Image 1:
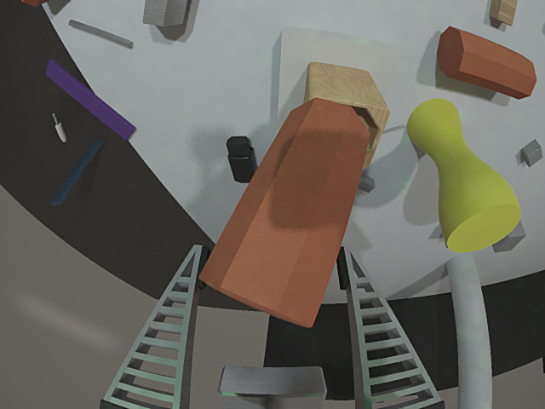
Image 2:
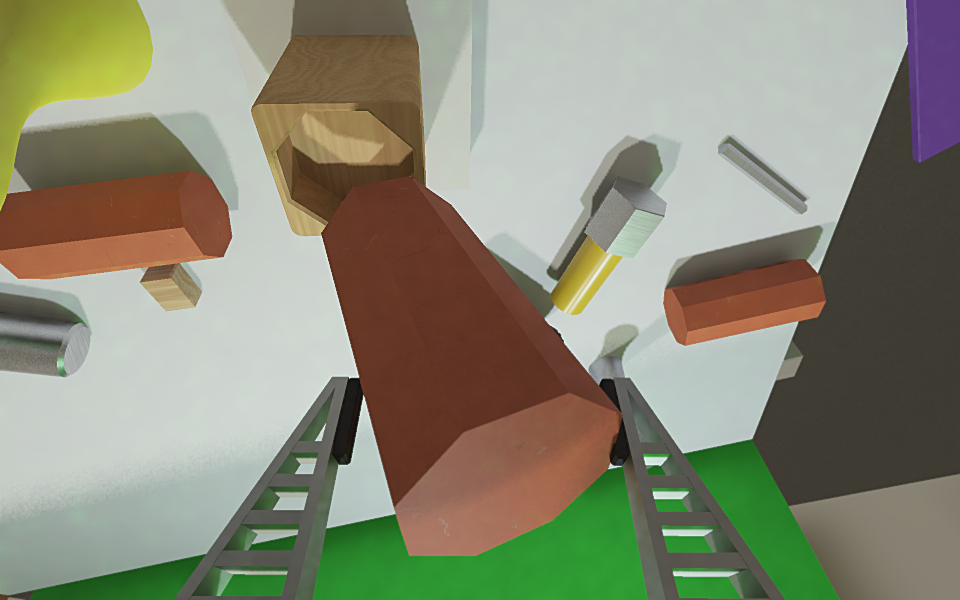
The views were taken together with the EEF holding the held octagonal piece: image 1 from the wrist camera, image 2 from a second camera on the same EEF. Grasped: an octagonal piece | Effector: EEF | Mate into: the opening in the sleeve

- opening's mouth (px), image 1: (343, 135)
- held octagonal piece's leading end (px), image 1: (328, 133)
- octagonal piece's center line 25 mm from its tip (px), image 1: (311, 173)
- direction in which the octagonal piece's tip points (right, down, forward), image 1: [0.39, -0.81, 0.44]
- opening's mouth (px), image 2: (349, 176)
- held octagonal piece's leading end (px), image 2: (393, 241)
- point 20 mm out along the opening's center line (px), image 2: (342, 218)
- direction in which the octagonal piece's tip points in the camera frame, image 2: [-0.38, -0.57, 0.73]
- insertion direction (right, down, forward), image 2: [-0.10, -0.73, 0.68]
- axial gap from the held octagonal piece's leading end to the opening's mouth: 15.9 mm
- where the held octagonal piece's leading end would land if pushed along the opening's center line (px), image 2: (394, 208)
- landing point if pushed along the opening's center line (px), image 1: (326, 114)
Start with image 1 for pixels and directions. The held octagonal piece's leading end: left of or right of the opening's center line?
left
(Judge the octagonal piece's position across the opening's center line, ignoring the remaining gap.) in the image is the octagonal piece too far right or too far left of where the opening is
too far left
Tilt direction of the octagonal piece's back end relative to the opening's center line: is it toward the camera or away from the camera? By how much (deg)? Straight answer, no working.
away, 3 degrees
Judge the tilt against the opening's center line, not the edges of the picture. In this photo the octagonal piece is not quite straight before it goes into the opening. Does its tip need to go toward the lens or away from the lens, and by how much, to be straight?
Away from the lens, 3°
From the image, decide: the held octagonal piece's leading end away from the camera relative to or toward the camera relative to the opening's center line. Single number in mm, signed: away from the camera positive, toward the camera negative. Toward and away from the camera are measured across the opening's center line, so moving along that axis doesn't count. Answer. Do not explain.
-14.6
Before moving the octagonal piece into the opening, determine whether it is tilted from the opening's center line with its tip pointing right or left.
right
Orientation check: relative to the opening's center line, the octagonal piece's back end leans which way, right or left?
left
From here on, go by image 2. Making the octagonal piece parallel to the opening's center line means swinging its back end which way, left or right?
left
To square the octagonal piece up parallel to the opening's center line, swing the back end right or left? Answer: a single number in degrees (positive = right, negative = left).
-14
